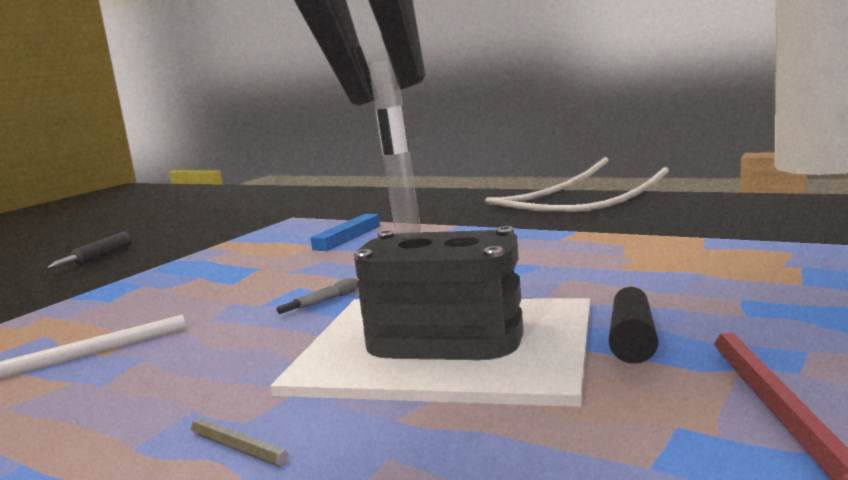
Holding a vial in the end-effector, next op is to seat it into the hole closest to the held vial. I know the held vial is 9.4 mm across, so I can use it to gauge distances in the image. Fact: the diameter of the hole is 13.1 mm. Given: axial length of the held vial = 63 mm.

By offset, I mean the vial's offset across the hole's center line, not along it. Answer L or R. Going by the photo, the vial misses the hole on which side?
L
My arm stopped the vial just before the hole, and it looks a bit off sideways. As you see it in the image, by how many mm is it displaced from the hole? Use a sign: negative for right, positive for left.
+2.0 mm
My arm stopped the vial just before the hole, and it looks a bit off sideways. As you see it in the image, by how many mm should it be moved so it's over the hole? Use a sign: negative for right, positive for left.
-2.0 mm
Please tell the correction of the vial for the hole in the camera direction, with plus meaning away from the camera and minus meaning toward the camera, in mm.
+4.5 mm
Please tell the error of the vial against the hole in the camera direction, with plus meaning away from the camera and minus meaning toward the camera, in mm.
-4.5 mm
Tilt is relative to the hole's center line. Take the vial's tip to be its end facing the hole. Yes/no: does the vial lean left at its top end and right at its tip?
yes
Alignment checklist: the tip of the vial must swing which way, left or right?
left
